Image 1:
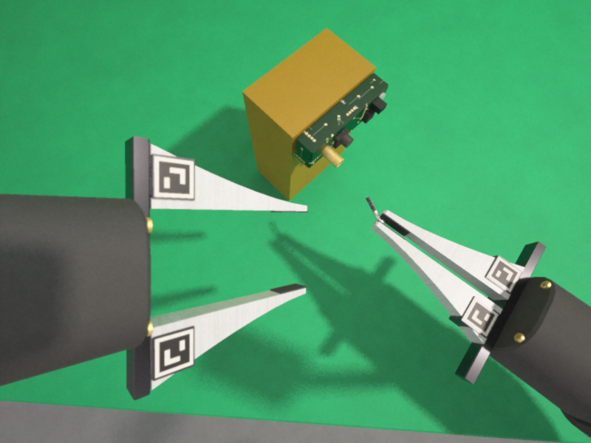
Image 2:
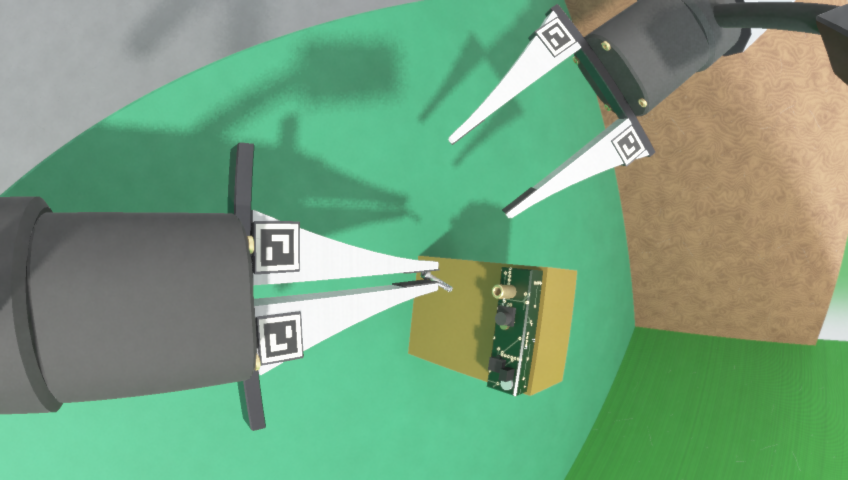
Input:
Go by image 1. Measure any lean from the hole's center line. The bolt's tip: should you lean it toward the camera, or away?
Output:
toward
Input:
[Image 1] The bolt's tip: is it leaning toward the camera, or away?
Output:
away
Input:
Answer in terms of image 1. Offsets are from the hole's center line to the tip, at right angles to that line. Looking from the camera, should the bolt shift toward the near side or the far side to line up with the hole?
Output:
Near side
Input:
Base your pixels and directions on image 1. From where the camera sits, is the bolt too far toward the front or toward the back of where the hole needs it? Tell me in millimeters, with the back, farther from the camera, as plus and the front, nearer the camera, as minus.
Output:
+9.0 mm
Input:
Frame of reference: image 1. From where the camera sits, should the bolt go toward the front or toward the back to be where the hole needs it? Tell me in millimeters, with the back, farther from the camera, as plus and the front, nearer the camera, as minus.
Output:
-9.0 mm
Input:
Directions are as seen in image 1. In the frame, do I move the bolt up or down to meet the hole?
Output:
up
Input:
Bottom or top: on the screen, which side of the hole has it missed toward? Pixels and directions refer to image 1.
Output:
bottom
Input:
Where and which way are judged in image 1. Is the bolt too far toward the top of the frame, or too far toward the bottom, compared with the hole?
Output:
Too far toward the bottom
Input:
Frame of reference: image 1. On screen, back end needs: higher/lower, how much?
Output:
Higher, 19°
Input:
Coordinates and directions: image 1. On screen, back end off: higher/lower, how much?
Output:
Lower, 19°
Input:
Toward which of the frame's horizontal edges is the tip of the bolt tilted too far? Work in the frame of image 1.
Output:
Toward the top edge
